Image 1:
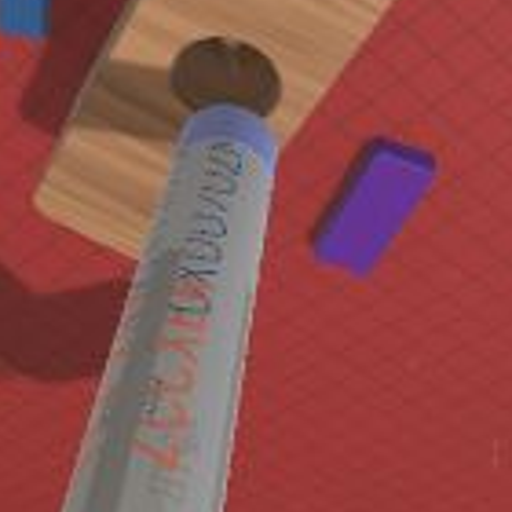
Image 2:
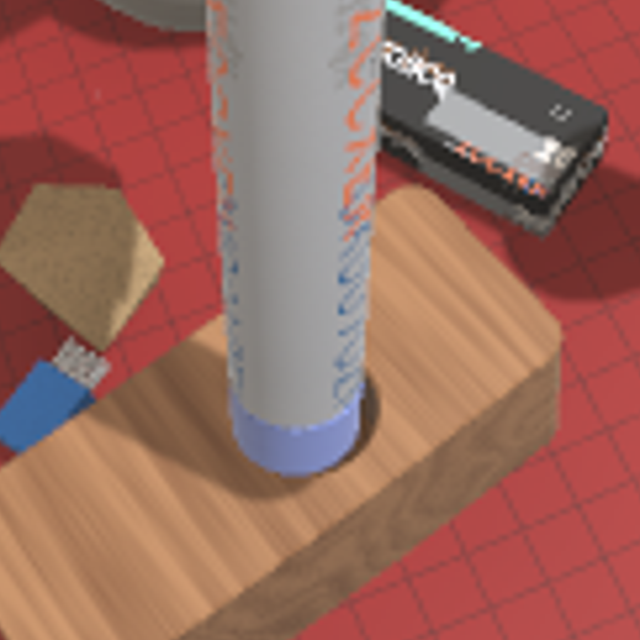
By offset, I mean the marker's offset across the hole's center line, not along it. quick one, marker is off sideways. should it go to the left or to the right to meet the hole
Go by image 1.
to the left
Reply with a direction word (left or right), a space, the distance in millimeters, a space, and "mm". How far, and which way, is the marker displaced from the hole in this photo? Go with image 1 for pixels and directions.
right 4 mm
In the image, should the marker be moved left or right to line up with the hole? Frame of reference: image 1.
Left
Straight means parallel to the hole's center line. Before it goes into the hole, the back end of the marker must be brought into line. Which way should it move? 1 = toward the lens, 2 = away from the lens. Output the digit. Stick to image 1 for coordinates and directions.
2
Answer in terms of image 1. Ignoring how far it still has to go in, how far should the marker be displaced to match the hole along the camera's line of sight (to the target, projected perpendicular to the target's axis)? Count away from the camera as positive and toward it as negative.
-5 mm
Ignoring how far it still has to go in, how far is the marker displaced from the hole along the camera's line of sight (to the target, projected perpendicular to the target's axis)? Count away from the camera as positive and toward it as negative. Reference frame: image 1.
+5 mm
